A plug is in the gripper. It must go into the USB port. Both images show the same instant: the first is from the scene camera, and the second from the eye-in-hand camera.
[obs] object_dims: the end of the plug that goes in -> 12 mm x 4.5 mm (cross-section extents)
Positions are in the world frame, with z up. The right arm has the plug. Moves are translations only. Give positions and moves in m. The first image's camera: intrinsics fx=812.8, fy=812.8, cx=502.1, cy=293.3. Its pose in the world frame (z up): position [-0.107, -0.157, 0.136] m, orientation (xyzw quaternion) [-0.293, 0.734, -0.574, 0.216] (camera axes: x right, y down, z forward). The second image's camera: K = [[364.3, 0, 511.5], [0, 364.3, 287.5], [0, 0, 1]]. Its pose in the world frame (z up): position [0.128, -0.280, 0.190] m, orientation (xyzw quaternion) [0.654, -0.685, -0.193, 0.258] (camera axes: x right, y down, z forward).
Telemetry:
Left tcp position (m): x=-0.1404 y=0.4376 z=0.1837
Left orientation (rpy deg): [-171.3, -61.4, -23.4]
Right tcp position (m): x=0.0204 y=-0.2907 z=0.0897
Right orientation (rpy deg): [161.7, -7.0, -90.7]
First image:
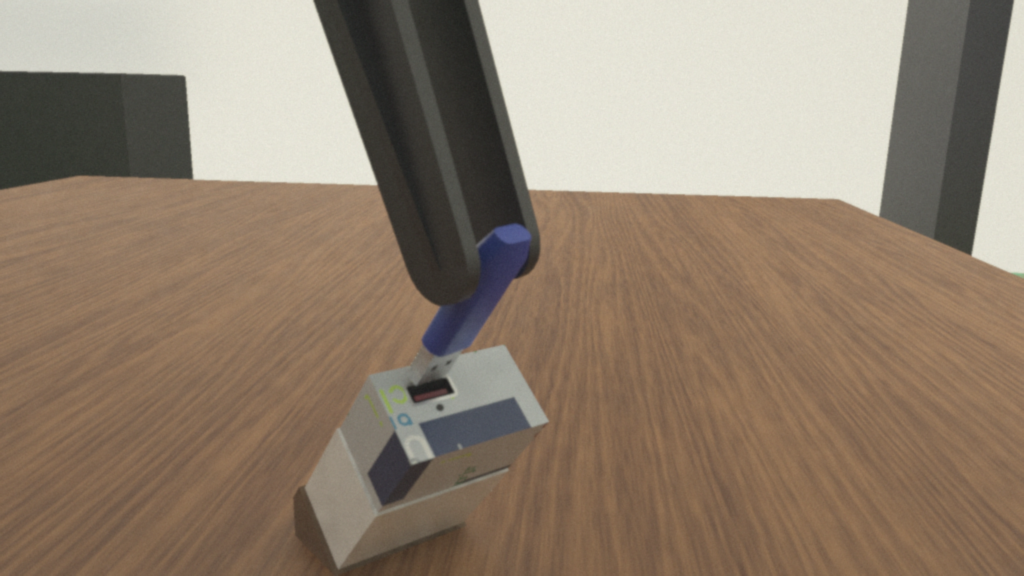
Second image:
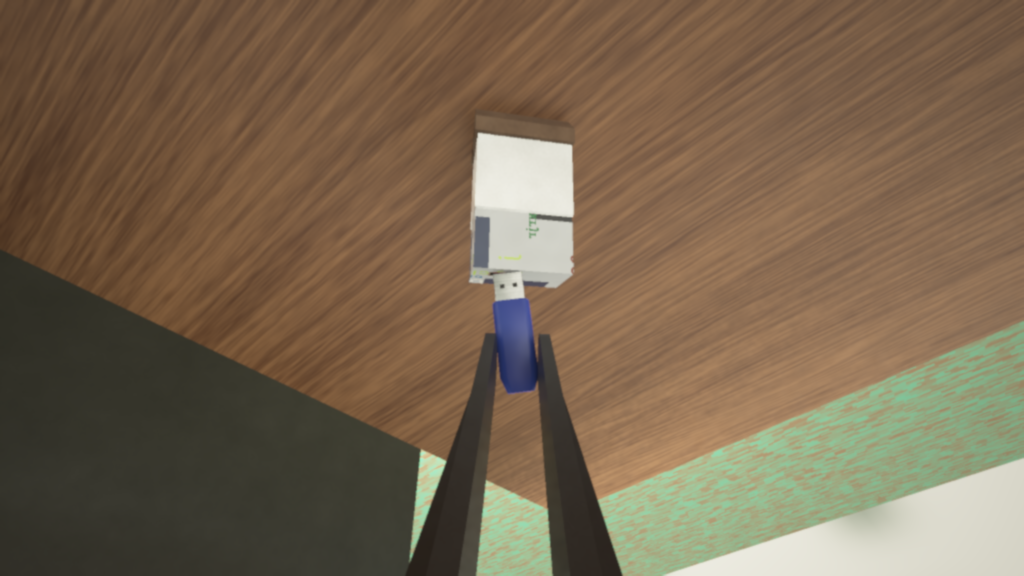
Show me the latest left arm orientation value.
[-171.3, -61.4, -23.4]
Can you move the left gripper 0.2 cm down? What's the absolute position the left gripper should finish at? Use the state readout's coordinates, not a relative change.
x=-0.1404 y=0.4376 z=0.1817
